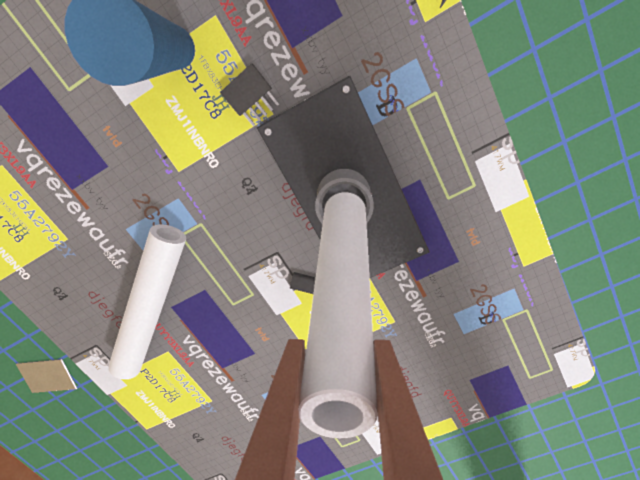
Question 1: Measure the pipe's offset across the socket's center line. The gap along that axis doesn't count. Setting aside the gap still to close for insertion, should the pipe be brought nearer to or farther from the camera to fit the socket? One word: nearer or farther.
nearer

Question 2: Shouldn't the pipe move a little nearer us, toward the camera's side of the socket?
Yes

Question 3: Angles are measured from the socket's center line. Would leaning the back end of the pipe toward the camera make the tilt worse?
No

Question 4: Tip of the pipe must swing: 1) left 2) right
1
